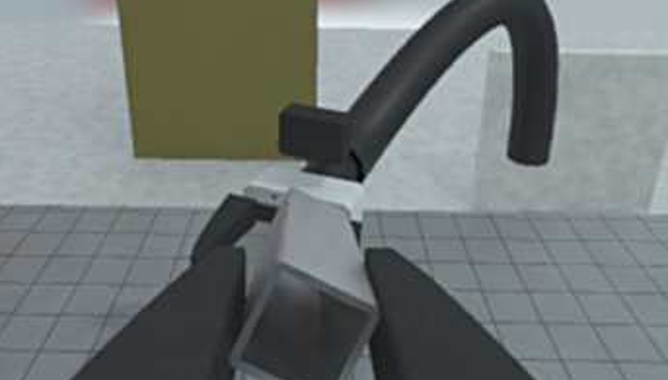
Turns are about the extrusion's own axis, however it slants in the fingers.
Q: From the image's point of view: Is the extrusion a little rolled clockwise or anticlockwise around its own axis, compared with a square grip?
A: clockwise
